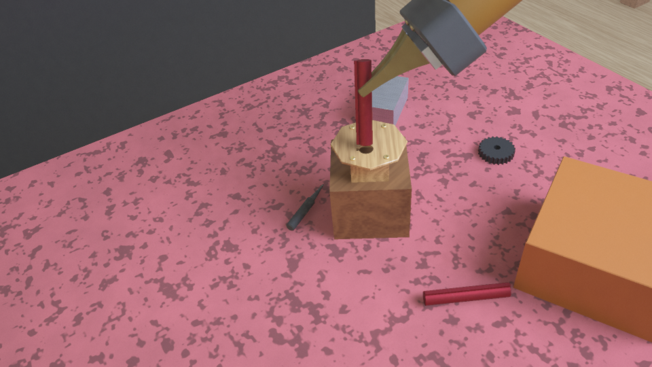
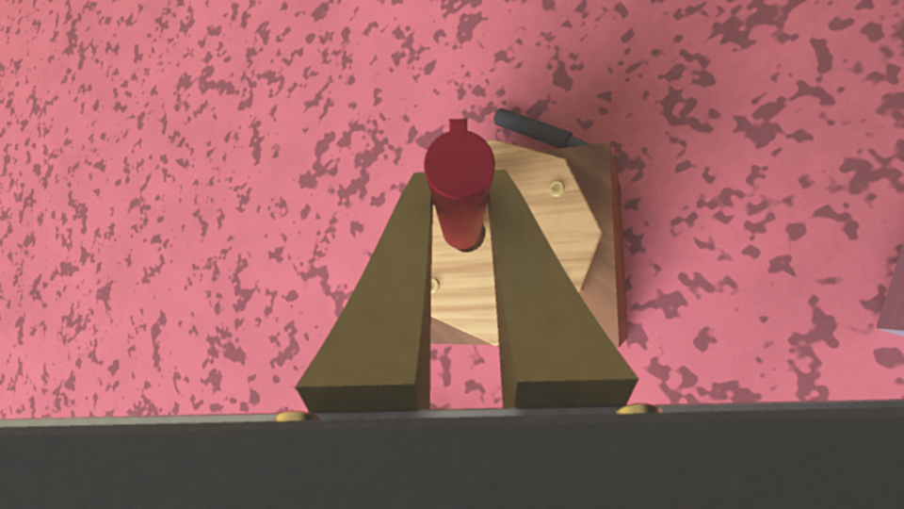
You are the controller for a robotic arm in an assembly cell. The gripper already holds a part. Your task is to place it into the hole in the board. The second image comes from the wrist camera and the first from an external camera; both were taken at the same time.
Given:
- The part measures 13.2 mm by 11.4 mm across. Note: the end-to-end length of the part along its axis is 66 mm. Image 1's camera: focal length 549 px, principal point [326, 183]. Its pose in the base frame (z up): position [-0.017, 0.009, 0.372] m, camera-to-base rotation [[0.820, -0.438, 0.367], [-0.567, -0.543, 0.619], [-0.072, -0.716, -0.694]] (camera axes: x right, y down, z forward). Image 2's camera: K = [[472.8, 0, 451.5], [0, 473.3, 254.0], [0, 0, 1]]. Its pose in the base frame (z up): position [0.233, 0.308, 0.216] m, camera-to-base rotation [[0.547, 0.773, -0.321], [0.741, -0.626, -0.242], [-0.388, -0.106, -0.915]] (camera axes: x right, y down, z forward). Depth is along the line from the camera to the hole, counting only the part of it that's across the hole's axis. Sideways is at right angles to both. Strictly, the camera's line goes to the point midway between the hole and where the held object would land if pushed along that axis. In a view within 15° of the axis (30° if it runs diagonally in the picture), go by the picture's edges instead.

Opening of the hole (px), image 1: [365, 148]
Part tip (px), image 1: [365, 143]
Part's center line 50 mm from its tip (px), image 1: [364, 81]
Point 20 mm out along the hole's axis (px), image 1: [365, 129]
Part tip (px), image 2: [461, 230]
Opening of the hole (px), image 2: [467, 233]
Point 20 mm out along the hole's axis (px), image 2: [440, 222]
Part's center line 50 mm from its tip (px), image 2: [460, 189]
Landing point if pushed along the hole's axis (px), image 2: [467, 233]
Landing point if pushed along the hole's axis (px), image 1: [365, 148]
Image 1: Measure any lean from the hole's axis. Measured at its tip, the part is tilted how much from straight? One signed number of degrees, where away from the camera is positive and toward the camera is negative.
-21°
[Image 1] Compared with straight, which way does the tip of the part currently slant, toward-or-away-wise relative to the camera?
Toward the camera
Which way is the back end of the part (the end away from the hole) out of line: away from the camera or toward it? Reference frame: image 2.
Toward it
